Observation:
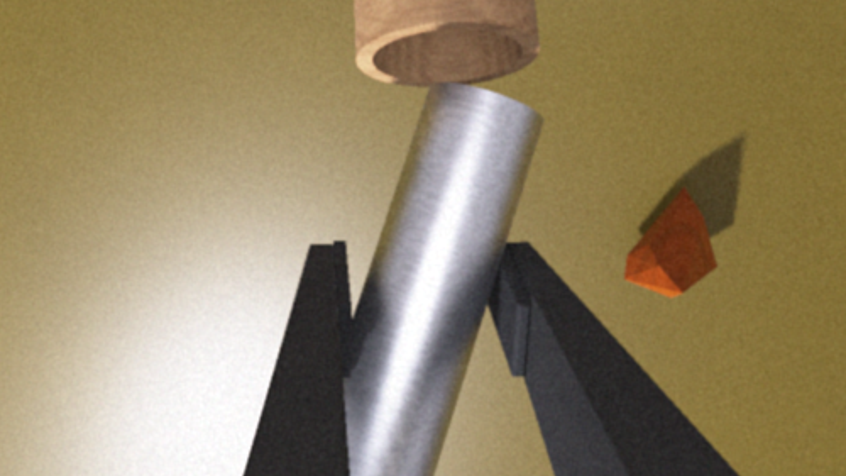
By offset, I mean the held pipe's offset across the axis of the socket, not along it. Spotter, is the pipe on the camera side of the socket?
No

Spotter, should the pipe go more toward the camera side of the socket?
Yes

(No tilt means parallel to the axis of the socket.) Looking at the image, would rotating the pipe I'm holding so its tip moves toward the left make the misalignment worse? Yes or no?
No

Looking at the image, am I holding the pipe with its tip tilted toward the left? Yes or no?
No

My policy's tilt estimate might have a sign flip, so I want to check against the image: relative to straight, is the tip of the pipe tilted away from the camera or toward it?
The tip is tilted toward the camera.

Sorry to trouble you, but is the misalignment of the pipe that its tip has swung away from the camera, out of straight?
No

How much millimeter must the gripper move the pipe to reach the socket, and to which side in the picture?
4 mm to the left

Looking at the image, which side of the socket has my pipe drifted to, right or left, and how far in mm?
Right, 4 mm
